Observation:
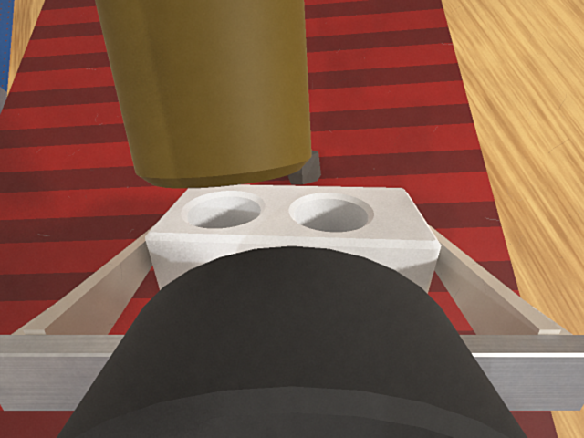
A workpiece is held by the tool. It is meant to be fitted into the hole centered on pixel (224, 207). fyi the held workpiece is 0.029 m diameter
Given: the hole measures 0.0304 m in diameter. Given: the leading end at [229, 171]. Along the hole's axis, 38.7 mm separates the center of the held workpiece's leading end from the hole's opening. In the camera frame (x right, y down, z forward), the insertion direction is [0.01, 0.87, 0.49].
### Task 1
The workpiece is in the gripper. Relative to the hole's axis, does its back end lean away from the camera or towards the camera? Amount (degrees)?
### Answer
Away, 11°
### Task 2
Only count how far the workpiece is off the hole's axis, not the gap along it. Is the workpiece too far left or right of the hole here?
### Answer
right
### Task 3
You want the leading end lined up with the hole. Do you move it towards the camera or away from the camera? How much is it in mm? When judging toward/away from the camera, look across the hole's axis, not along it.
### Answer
Away, 65 mm
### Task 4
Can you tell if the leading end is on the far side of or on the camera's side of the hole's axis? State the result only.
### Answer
Camera's side
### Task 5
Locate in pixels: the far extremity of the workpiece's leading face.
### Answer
[227, 163]
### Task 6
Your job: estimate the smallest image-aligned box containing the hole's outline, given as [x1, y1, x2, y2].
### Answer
[186, 192, 260, 225]
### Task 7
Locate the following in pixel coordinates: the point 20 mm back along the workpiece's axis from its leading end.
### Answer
[211, 42]
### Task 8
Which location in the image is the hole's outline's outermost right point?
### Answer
[260, 203]
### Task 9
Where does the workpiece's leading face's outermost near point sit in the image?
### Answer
[232, 185]
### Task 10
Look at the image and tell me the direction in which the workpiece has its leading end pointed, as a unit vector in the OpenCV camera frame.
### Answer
[0.07, 0.95, 0.32]
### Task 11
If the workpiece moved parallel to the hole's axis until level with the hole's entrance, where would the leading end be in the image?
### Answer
[246, 326]
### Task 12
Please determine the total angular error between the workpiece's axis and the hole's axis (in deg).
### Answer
11°
